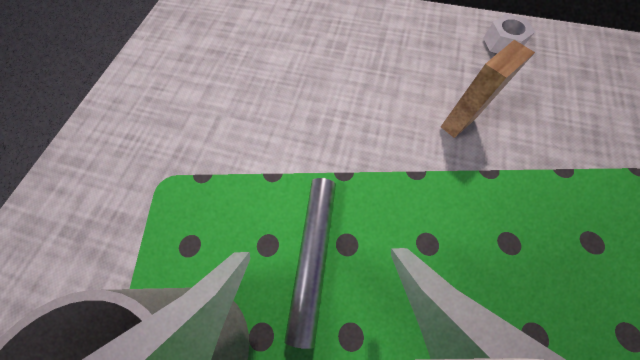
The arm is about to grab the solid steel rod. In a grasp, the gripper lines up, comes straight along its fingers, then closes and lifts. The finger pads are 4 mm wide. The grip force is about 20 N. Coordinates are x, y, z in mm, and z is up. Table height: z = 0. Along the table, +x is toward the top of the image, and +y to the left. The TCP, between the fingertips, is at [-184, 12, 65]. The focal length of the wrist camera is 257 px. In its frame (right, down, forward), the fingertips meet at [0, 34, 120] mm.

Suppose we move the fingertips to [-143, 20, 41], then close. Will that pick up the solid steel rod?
No.

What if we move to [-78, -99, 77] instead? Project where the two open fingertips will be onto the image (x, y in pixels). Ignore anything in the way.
[457, 60] and [575, 55]

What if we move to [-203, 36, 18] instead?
[230, 296] and [338, 294]

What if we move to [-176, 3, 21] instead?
[285, 250] and [389, 247]
